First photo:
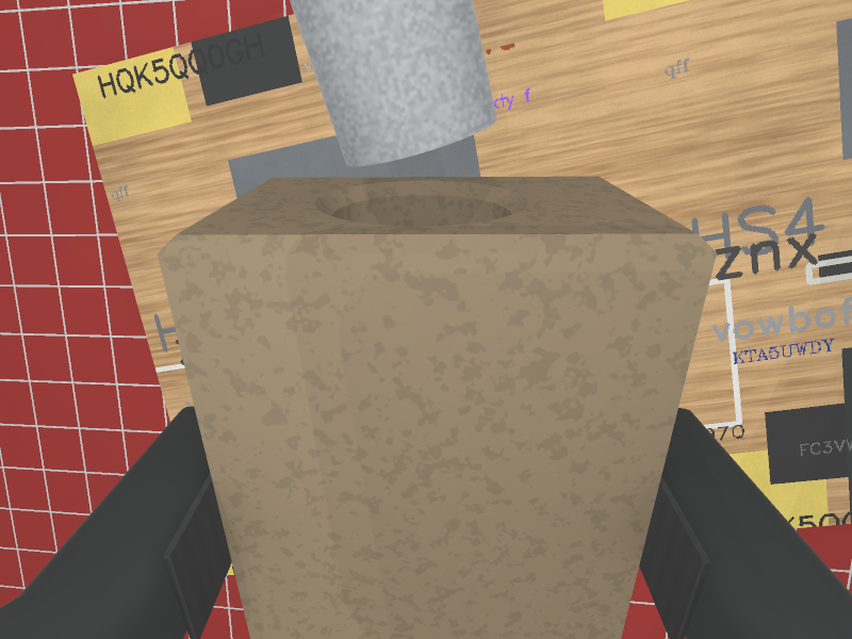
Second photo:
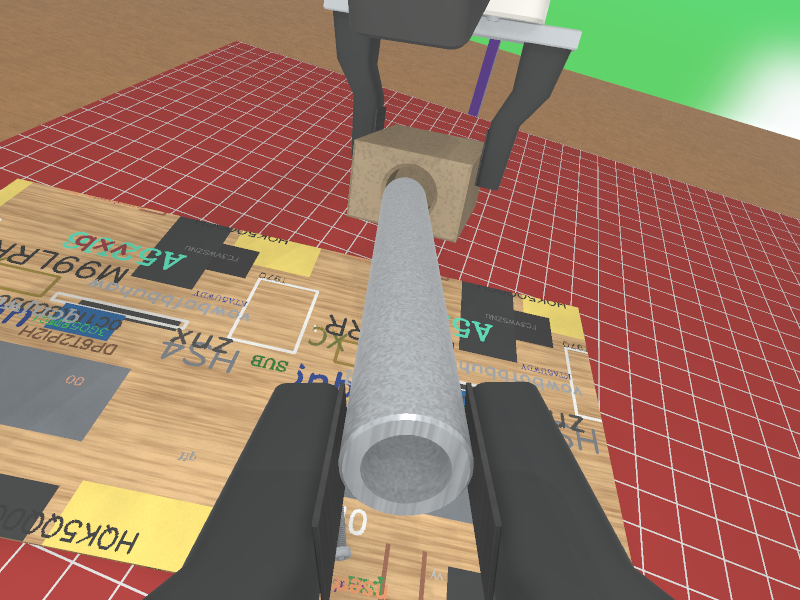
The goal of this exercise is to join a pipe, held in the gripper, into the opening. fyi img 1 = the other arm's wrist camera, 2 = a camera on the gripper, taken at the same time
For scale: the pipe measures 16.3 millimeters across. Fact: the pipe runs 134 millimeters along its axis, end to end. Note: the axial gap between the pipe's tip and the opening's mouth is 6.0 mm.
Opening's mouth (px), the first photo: (421, 199)
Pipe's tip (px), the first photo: (420, 140)
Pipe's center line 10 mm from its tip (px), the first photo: (391, 34)
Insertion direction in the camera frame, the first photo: [0.01, 0.90, 0.43]
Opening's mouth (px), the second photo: (408, 193)
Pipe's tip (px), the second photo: (404, 199)
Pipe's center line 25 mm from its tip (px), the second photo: (404, 218)
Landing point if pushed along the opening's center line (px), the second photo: (408, 195)
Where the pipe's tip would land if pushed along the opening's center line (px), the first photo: (420, 197)

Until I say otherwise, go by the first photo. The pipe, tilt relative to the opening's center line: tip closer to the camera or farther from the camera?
Farther

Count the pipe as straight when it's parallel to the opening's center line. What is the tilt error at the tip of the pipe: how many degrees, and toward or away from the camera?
2° away from the camera

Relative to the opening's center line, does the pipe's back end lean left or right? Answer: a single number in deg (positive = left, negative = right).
15

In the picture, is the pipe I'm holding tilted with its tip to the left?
No

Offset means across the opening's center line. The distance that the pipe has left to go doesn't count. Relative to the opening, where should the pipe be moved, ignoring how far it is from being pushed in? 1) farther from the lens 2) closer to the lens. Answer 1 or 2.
2

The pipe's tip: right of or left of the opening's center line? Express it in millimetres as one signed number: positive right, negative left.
-0.1

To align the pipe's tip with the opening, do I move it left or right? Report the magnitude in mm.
0.1 mm right

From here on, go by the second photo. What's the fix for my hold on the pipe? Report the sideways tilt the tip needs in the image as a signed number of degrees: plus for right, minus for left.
16°
